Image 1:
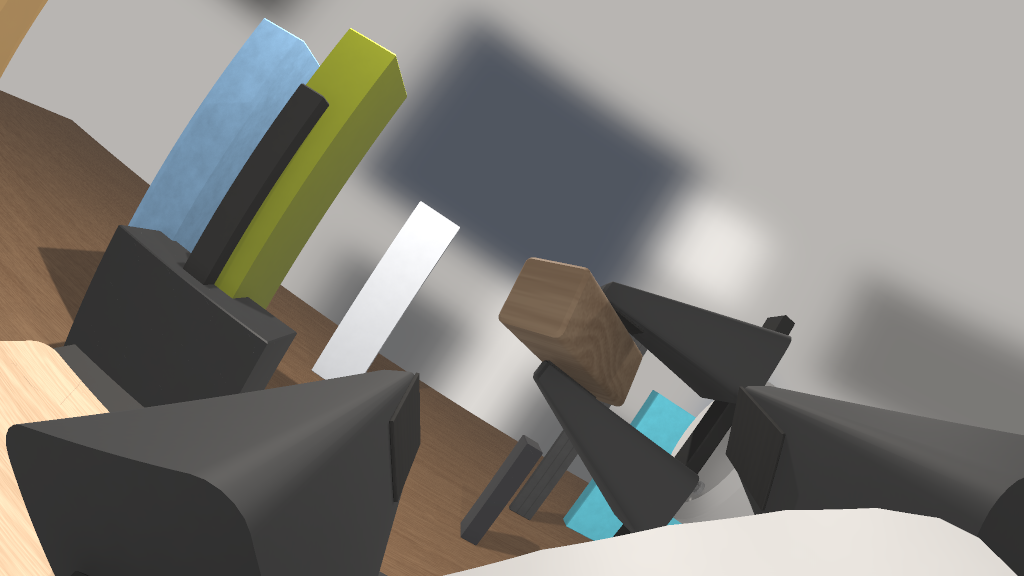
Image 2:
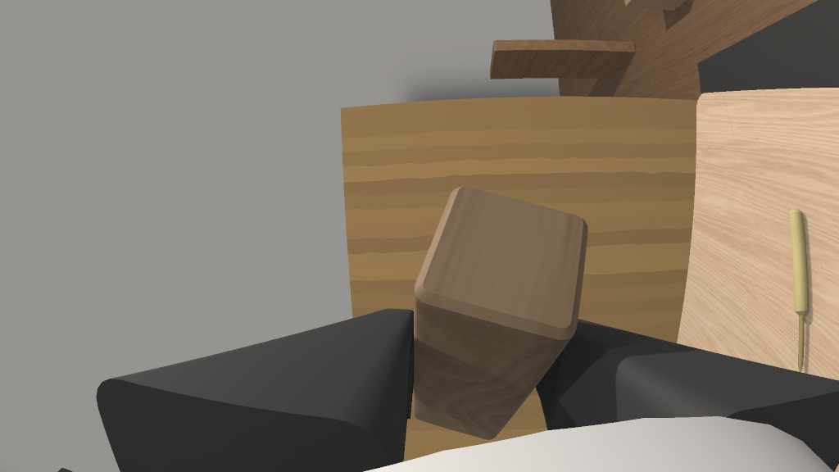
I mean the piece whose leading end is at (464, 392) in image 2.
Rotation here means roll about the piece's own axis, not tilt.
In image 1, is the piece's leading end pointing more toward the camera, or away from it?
Toward
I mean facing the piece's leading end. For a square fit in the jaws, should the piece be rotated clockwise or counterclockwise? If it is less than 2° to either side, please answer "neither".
Clockwise
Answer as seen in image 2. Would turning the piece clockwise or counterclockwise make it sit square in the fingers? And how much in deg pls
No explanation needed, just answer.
Counterclockwise, 15°
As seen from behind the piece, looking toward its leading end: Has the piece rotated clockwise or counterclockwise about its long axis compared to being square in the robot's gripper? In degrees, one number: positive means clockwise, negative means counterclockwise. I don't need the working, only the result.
15
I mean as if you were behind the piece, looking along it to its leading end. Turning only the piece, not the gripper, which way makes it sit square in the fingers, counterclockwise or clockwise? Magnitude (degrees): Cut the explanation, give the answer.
Counterclockwise, 15°
